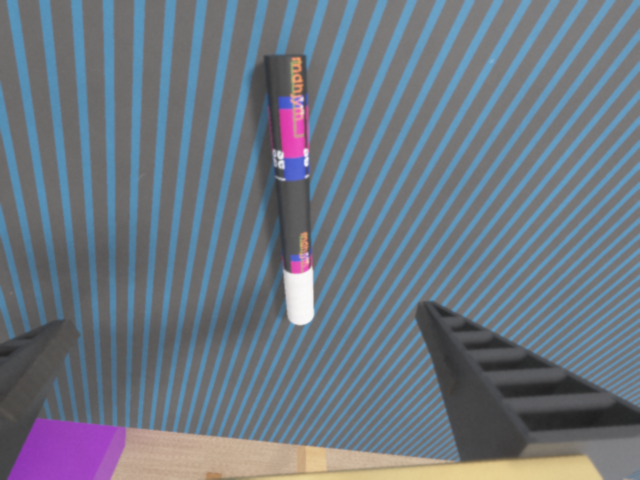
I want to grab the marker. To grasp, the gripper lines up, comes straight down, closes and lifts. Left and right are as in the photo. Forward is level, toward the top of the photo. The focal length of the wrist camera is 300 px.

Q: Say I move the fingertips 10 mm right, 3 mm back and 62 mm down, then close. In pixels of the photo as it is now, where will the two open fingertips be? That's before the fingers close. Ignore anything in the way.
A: (183, 224) and (394, 215)

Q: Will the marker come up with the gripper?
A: No.

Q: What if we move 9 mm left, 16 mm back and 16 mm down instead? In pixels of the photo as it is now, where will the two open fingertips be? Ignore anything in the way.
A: (97, 321) and (370, 307)
